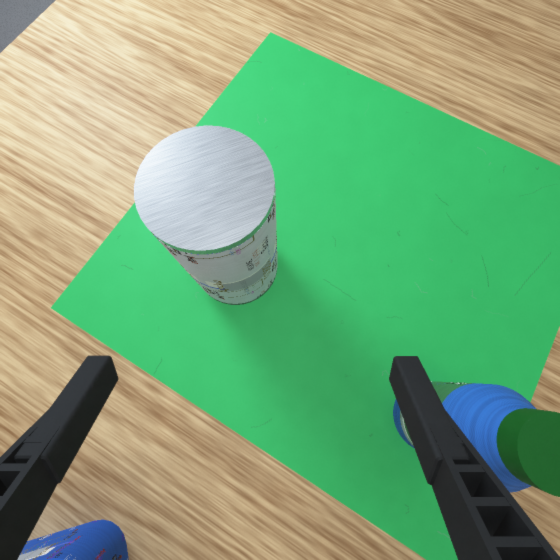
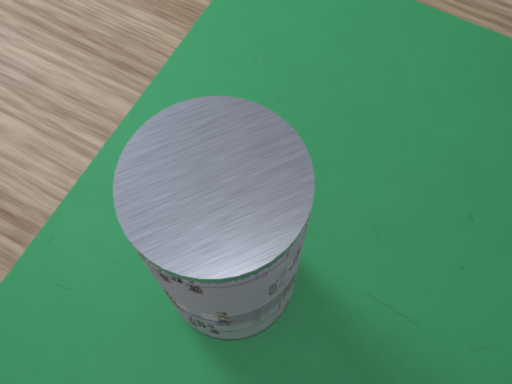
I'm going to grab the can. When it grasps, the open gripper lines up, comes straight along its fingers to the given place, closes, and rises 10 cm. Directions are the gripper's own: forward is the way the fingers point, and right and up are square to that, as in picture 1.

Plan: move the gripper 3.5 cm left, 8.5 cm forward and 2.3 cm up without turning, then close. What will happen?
It's held firmly, and lifts cleanly.
